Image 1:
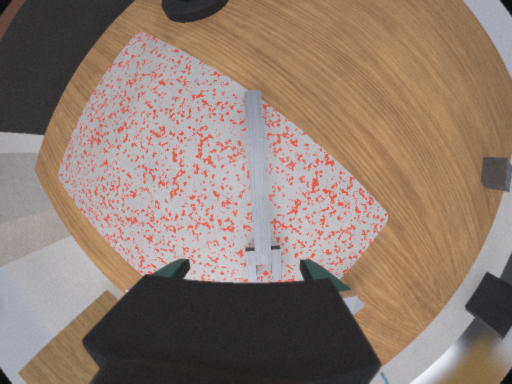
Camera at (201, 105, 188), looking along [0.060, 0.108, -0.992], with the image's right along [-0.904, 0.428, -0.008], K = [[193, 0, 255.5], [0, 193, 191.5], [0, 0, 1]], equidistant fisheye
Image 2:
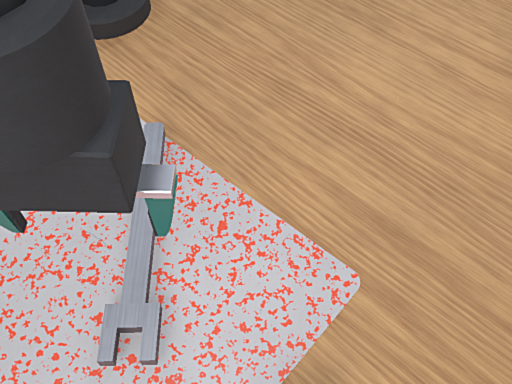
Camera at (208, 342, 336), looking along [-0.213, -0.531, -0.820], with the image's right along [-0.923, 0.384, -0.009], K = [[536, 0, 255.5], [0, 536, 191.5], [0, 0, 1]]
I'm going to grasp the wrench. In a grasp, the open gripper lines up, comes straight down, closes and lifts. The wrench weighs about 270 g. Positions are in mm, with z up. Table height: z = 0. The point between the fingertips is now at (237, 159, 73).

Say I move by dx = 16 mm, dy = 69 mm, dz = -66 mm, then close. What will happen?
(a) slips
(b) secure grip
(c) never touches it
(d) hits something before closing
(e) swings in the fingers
c
